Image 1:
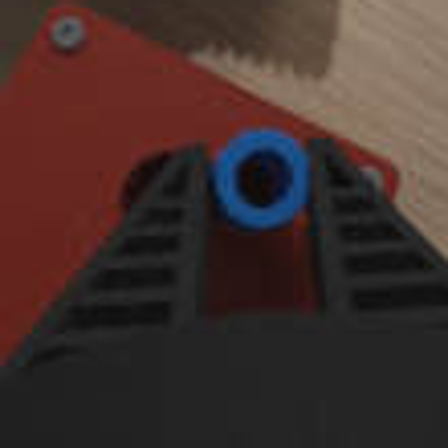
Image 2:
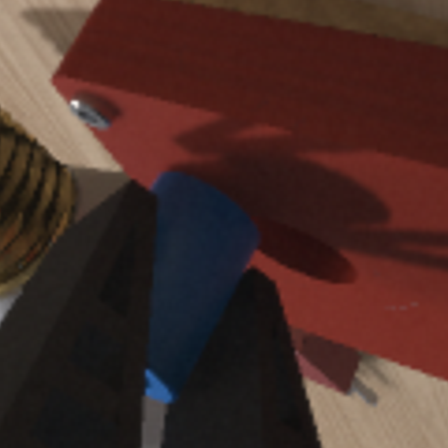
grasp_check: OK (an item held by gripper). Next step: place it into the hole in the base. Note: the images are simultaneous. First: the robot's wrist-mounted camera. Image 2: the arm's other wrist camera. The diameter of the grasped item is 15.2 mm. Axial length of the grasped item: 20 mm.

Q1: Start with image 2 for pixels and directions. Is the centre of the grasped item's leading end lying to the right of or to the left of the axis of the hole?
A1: Left
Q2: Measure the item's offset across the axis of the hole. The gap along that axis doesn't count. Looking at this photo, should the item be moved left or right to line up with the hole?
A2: It should be moved right.
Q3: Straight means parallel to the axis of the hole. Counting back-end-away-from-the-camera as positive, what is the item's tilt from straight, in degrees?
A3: -4 degrees
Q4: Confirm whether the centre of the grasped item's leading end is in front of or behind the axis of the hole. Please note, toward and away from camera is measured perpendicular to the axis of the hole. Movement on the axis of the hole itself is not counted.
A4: In front
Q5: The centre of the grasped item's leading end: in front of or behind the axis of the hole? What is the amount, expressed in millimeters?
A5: 6.2 mm in front
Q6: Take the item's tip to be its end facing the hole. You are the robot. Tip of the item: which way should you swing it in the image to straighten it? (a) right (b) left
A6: b
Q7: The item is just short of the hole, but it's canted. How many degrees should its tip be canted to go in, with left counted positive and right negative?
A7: +6°
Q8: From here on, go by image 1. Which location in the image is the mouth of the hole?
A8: [170, 201]
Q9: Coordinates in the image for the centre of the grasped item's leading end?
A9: [248, 187]
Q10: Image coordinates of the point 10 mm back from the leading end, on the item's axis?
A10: [256, 183]
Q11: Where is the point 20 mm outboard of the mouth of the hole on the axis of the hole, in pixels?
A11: [159, 195]
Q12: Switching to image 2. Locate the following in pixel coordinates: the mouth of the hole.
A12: [295, 250]
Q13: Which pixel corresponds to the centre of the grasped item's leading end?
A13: [207, 210]
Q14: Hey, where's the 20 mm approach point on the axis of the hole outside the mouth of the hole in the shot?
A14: [234, 416]
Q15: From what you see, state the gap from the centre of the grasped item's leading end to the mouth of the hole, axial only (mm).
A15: 2.0
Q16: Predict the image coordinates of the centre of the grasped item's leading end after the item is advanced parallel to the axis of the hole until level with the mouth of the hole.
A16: [214, 195]
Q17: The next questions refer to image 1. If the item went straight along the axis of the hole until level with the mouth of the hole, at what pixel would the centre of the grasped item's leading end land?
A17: [248, 187]
